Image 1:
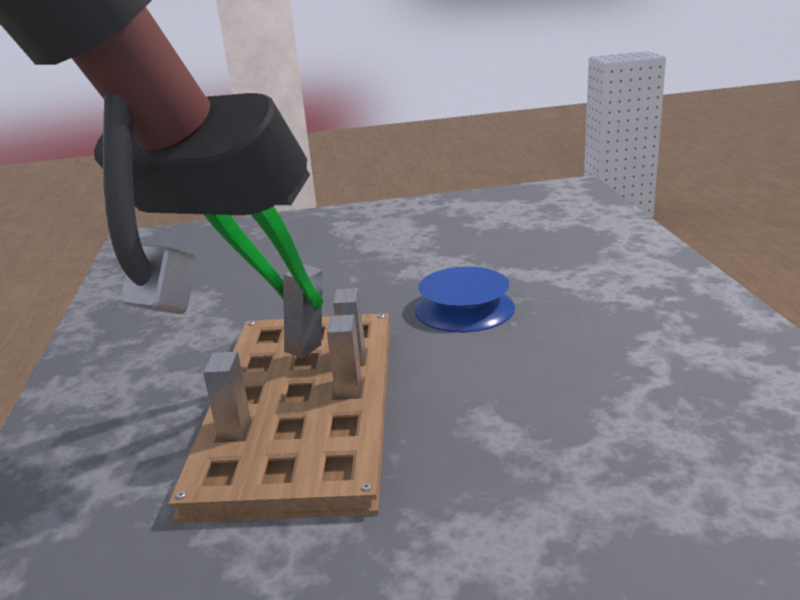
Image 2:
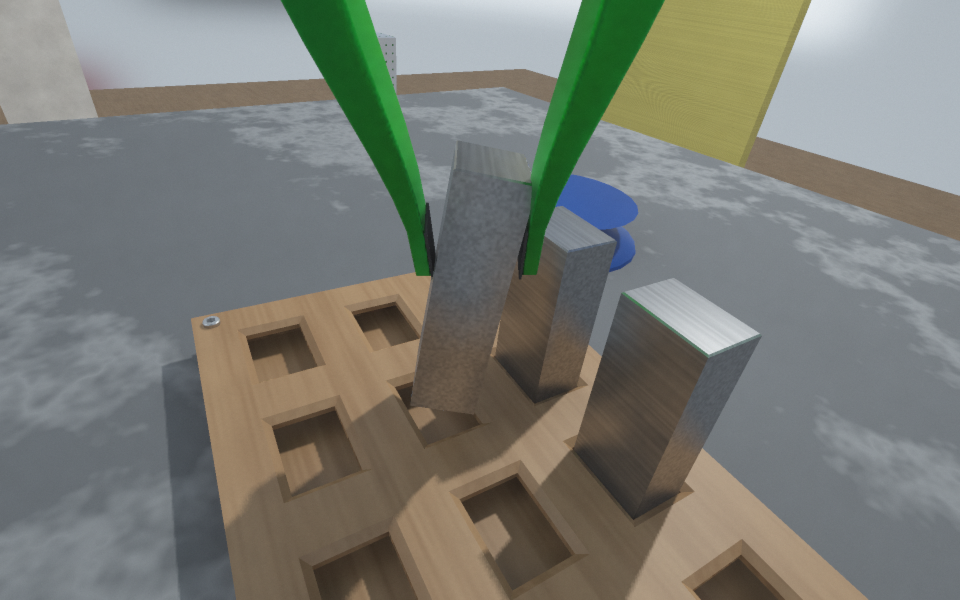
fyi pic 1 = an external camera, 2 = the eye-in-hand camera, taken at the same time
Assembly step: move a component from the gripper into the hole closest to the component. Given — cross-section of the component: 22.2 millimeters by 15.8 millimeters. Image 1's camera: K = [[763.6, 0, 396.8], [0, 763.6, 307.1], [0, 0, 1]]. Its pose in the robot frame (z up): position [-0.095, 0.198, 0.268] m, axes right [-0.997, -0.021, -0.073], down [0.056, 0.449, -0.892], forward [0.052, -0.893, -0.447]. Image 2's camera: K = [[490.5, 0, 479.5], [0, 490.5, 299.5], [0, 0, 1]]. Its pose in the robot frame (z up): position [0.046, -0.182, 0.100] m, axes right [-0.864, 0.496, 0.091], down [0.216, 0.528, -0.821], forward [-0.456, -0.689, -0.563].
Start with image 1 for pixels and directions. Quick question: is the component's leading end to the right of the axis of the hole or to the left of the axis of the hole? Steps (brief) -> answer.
Tip at (302, 349), hole at (305, 359)
Gap along the axis ≈ 10.4 mm
Pushed straight in, it lands at (304, 361)
Its miss has a component of 1.2 px left
Scale that way ≈ 1.43 px/mm
Offset = 1.2 / 1.43 = 0.8 mm
So: left

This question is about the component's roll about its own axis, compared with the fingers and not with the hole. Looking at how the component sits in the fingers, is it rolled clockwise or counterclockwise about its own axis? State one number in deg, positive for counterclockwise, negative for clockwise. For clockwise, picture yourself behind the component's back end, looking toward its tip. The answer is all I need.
1

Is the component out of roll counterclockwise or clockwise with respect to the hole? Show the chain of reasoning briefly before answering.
Across its tip, its midline runs from (293, 345) to (312, 352)
Matched to the hole, that would run from (291, 348) to (314, 349)
So it's rolled about 29° clockwise
So: clockwise

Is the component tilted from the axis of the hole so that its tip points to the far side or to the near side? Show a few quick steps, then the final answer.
If it were straight, the component would be seen about 61° from end-on
It's seen about 60° from end-on
Its back end leans 61 - 60 = 1° to the near side, so its tip points to the far side
So: far side

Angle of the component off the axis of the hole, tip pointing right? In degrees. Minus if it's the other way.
-7

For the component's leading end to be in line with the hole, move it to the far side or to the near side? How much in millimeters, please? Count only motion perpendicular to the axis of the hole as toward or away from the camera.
far side, 3.1 mm
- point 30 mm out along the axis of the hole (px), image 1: (300, 322)
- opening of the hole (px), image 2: (437, 400)
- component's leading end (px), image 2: (443, 381)
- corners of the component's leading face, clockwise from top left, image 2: (417, 351), (472, 359), (473, 415), (409, 406)
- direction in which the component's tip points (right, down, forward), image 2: [-0.21, 0.84, 0.50]
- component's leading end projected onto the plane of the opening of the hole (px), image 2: (441, 408)

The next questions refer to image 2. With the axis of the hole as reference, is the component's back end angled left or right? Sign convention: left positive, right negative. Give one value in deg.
-7

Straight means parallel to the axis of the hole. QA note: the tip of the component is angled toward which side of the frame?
Left
